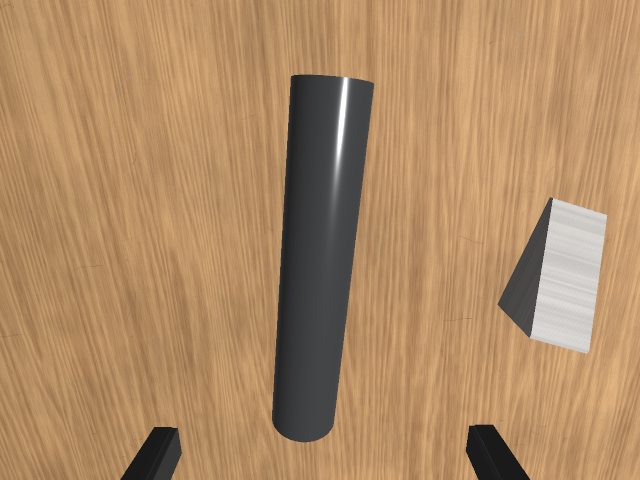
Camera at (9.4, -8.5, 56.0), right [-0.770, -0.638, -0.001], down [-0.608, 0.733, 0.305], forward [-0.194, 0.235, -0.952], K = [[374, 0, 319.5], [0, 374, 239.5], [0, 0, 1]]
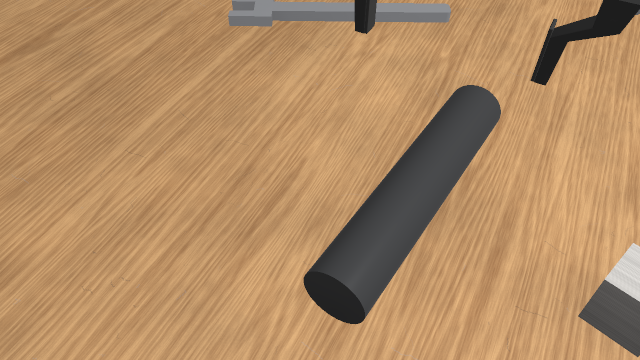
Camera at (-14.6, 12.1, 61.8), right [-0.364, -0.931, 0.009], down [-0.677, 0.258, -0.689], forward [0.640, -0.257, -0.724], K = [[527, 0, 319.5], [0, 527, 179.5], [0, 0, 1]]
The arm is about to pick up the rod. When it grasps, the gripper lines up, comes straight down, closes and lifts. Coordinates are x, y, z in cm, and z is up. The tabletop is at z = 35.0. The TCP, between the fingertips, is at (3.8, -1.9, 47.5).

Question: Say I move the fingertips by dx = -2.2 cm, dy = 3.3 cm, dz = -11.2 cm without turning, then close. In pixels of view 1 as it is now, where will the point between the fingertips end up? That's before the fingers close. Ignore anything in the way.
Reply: (314, 340)

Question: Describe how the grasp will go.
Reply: It's held firmly, and lifts cleanly.
